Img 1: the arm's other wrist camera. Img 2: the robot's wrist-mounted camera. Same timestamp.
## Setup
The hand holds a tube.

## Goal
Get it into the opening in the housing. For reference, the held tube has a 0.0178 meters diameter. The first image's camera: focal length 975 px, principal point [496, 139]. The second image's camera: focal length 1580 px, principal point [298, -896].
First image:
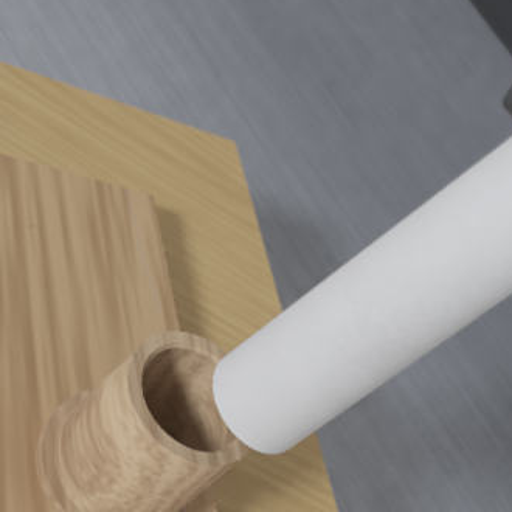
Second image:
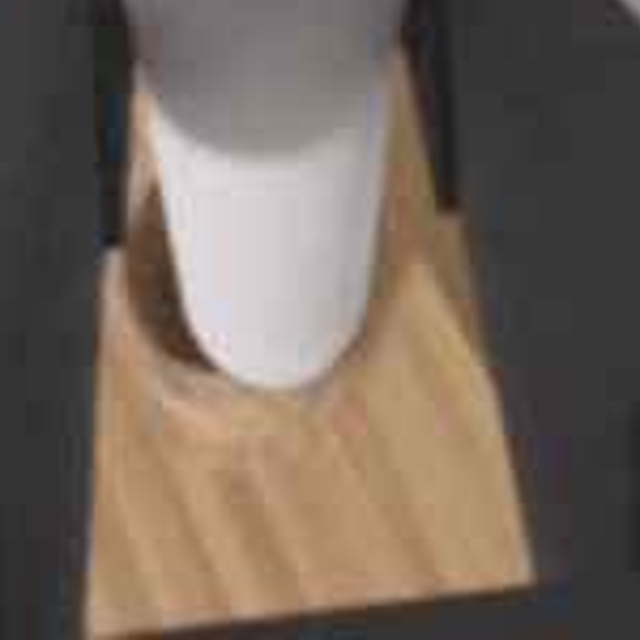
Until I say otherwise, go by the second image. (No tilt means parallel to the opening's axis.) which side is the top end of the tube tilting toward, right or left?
right

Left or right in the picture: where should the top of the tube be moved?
Left

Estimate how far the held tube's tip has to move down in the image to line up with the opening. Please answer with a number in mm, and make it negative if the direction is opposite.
-3.6

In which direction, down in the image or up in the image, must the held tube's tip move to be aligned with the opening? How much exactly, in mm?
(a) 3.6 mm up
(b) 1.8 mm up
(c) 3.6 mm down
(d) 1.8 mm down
a

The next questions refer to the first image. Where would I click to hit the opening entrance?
[196, 395]

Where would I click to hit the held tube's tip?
[257, 401]

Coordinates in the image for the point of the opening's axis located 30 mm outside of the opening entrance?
[312, 291]

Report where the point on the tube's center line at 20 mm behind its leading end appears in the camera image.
[346, 337]

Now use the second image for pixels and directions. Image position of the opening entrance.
[221, 249]

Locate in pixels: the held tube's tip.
[275, 268]

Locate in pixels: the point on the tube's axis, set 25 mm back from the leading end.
[272, 195]

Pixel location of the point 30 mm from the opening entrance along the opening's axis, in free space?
[184, 165]

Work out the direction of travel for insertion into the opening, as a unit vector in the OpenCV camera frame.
[0.08, 0.74, 0.67]

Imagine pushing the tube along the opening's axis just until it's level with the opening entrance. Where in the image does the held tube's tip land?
[283, 291]

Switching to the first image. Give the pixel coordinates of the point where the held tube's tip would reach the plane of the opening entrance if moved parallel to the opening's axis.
[222, 432]
